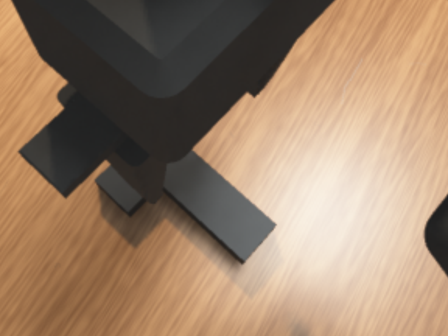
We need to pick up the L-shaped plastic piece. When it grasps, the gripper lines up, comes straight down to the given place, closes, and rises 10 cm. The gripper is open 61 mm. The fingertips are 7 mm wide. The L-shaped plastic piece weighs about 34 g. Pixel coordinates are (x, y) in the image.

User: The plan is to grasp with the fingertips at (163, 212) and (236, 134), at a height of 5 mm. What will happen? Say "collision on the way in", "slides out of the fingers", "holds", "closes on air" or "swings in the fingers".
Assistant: holds
